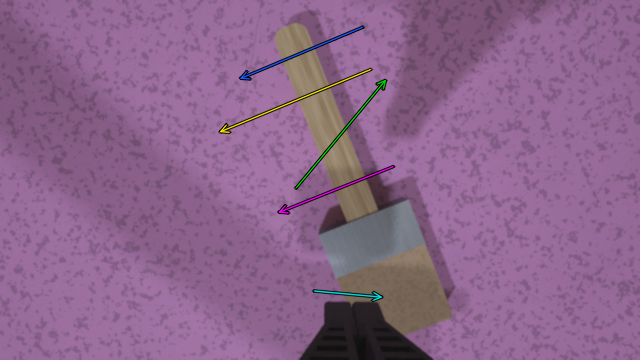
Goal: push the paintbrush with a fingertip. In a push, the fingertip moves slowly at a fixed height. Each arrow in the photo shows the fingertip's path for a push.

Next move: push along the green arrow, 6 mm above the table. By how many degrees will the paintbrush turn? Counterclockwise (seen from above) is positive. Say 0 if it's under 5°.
-30
